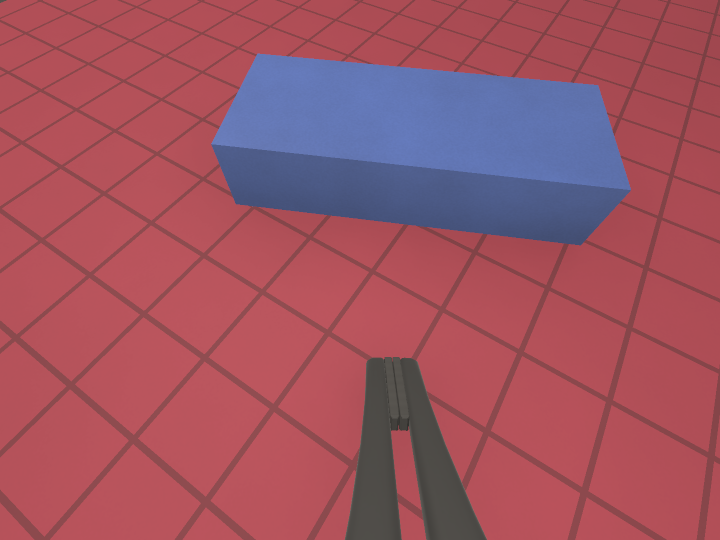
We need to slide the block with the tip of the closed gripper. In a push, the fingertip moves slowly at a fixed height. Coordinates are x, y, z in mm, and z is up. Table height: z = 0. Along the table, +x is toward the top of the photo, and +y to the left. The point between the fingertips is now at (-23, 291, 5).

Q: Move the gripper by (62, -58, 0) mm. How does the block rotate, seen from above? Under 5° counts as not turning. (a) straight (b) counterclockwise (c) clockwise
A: b
